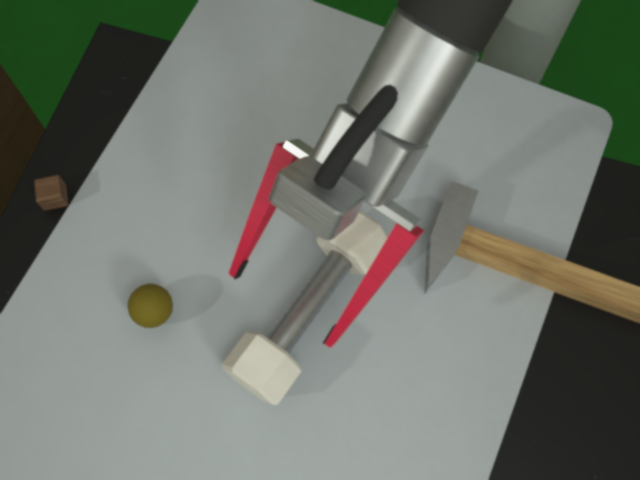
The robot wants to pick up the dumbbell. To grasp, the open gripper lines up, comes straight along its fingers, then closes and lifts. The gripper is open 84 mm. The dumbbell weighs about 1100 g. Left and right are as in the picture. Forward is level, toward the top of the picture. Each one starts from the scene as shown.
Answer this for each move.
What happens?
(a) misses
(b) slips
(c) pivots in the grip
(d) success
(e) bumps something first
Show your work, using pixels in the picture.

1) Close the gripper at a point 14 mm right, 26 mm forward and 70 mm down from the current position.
Open fingertips: [263, 276] and [340, 331]
Their height above the table: 27 mm
Way in: clear.
The fingers overlap it by 21 mm from their tips.
Width at the pads: 23 mm
Once gripped, the pads press on it head-on.
Weight: about 1100 g
Center of mass: [309, 302]
The pads can hold that.
Answer: d

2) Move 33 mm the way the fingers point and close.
Open fingertips: [220, 311] and [304, 373]
Their height above the table: 76 mm
Way in: clear.
Between the pads: nothing. They close 35 mm short of it.
Answer: a
